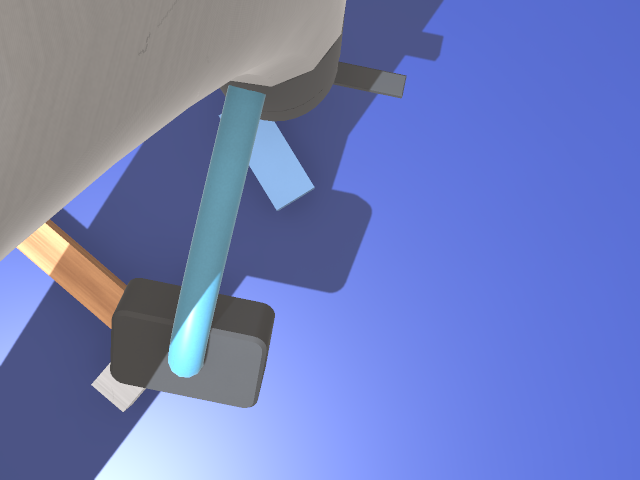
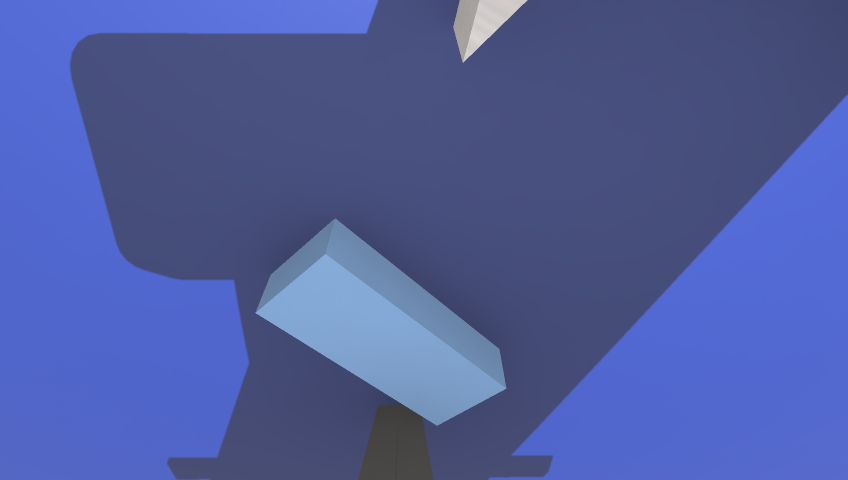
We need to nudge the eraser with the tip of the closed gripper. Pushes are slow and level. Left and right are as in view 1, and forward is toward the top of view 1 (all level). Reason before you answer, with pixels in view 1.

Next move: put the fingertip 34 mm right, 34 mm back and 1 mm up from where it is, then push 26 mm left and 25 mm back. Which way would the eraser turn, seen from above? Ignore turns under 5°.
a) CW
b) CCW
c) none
Center of mass: [267, 152]
Path: [349, 147] to [296, 196]
Looking along the push, its line passes 26 mm left of the center of mass.
Pushing on the left turns it clockwise.
Answer: a
